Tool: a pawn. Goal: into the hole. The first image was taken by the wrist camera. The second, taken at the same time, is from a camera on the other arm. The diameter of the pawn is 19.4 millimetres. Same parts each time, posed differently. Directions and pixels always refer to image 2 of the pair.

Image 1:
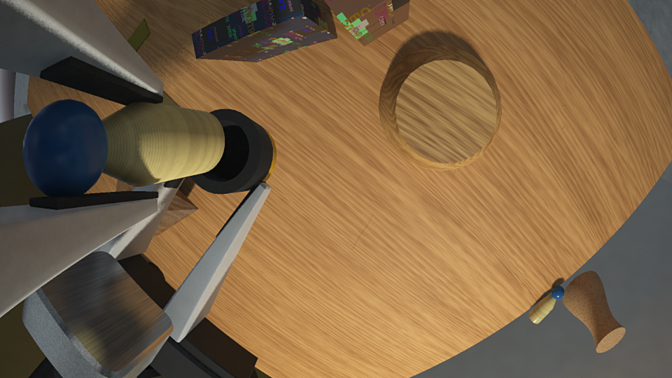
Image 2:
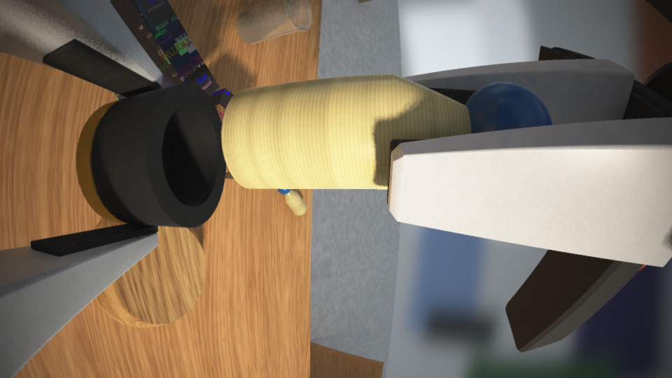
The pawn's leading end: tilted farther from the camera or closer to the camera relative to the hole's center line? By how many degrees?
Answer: 9° farther
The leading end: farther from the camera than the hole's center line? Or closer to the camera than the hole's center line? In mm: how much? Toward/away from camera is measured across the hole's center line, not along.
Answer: 0.6 mm farther
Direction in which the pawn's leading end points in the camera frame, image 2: [-0.97, 0.00, 0.23]
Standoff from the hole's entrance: 12.7 mm

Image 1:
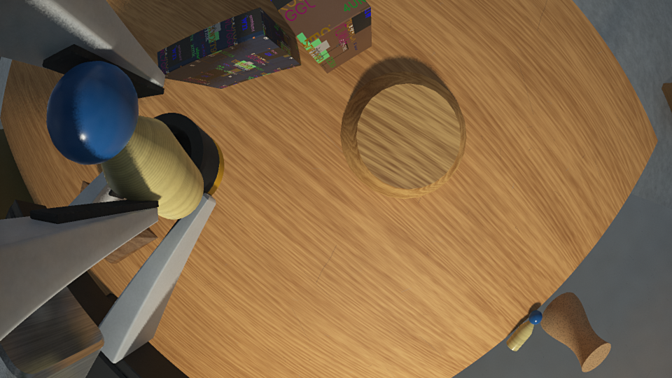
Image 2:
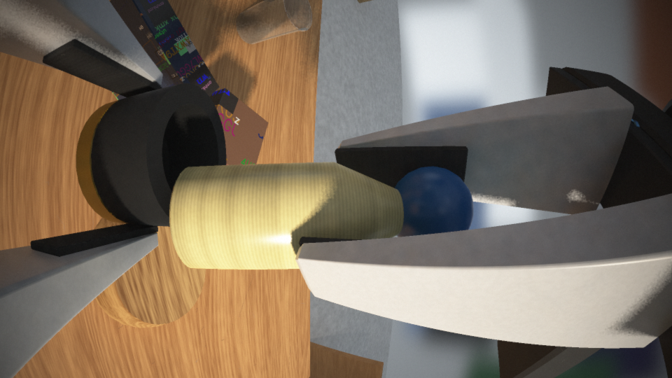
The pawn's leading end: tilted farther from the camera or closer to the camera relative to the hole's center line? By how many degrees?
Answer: 11° closer
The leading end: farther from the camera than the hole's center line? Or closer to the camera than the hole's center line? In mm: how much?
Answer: 4.6 mm closer
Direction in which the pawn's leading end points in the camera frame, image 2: [-0.99, 0.03, -0.11]
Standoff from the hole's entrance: 1.9 mm

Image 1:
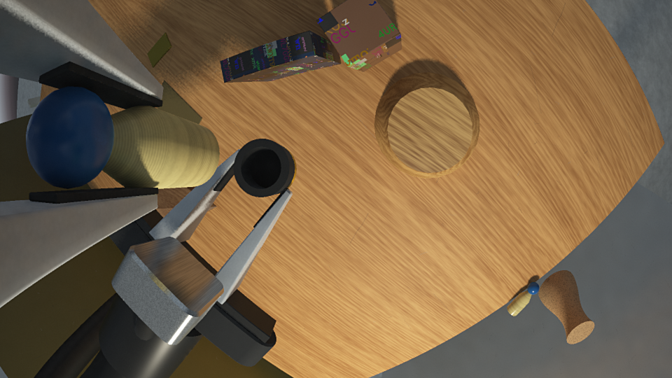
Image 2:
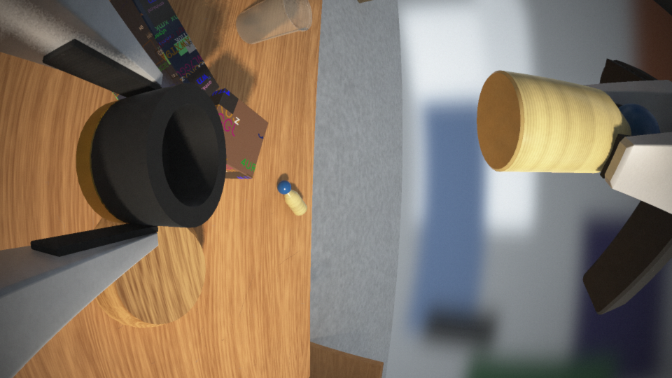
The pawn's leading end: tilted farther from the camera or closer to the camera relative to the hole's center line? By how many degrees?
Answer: 0°
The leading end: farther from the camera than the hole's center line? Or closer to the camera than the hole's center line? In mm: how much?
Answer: 0.9 mm closer
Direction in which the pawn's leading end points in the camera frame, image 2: [-1.00, 0.01, 0.09]
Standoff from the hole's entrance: 60.3 mm

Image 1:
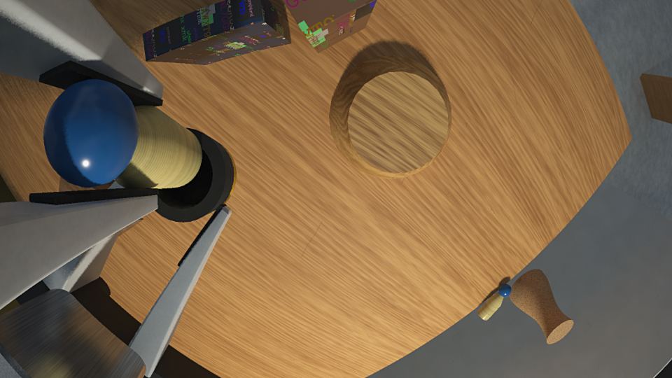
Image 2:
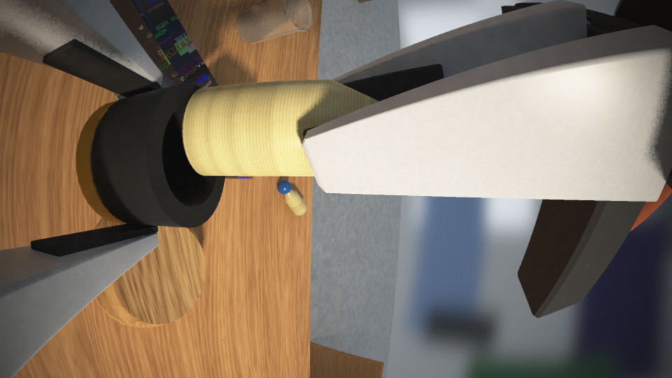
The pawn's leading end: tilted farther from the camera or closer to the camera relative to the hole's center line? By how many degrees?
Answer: 2° closer
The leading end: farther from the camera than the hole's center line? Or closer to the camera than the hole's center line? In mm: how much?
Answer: 4.0 mm farther
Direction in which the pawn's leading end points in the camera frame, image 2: [-1.00, -0.02, 0.05]
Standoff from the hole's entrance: 0.6 mm
